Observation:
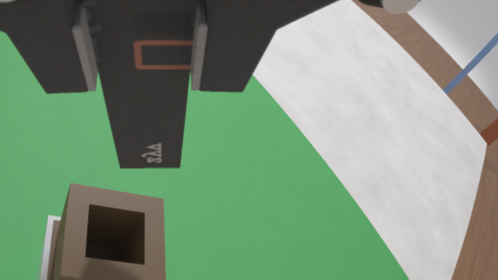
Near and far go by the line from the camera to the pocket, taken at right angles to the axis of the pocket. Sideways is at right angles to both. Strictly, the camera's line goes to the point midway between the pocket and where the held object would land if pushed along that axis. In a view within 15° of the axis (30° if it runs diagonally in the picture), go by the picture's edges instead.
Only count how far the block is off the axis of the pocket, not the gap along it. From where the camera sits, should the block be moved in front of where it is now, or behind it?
in front
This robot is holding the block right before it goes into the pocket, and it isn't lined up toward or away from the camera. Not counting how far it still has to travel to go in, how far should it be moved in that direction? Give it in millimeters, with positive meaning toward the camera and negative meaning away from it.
+14.0 mm
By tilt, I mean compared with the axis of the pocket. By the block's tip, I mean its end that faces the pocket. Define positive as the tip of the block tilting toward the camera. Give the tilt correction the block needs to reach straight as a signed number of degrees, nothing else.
20
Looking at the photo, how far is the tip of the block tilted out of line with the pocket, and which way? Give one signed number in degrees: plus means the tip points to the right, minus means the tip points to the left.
13°
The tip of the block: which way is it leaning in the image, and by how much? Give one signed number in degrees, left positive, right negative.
-13°
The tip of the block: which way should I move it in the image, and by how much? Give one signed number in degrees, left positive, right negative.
13°
